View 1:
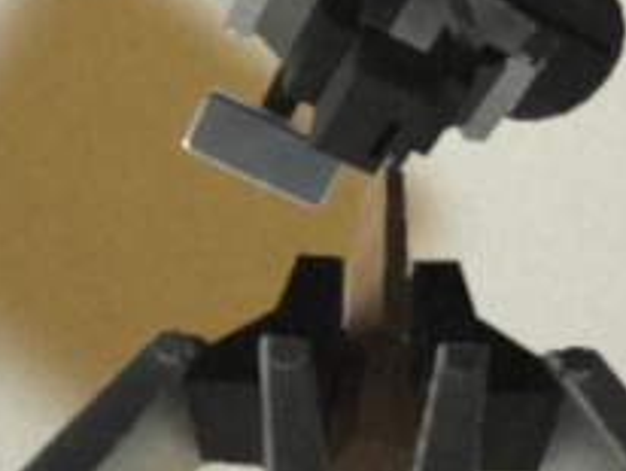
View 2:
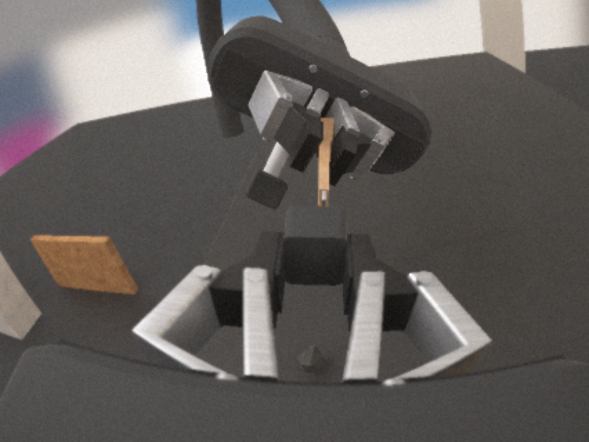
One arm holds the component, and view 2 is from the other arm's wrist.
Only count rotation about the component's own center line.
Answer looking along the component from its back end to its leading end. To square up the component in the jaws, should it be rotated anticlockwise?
yes
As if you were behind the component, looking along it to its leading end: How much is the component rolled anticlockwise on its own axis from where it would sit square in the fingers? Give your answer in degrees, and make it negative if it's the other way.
-26.0
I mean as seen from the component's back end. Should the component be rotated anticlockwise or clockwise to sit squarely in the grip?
anticlockwise
